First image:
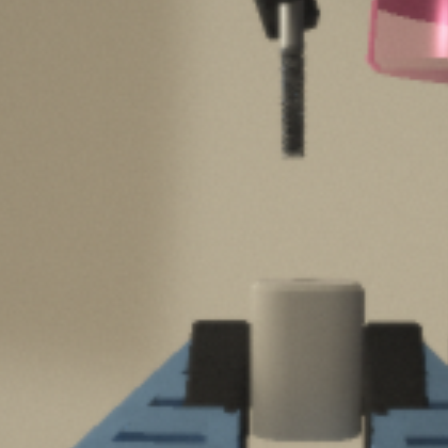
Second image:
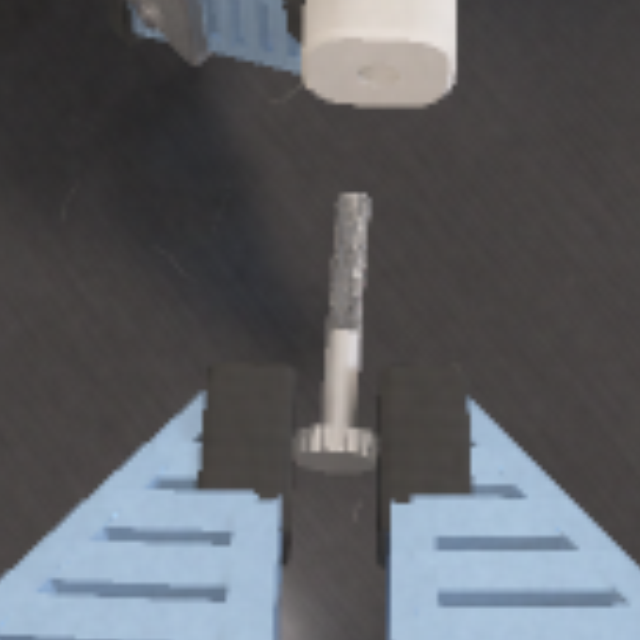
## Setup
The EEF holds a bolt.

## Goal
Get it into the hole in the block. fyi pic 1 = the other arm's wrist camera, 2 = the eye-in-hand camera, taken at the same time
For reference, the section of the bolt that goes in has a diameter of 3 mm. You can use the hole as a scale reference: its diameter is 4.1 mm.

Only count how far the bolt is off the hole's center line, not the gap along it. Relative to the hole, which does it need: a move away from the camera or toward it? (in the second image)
away

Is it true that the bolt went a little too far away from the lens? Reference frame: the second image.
No

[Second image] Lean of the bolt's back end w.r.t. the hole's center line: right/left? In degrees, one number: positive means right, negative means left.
-1
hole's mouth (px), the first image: (310, 280)
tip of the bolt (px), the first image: (293, 157)
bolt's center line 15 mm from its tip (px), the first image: (292, 33)
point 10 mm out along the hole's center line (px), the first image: (311, 197)
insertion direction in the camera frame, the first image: [-0.01, 0.99, 0.11]
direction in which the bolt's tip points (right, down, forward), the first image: [0.01, 0.99, 0.13]
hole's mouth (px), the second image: (378, 75)
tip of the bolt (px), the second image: (353, 199)
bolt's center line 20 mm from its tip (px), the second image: (338, 413)
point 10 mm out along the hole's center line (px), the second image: (375, 165)
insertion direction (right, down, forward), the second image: [0.03, -0.95, 0.31]
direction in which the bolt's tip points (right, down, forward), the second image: [0.05, -0.94, 0.33]
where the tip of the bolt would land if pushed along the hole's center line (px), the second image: (359, 62)
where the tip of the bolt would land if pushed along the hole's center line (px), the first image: (292, 281)

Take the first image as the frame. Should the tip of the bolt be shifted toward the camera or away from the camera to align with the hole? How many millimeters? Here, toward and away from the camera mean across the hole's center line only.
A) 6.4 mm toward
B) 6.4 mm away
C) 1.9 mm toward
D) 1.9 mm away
D
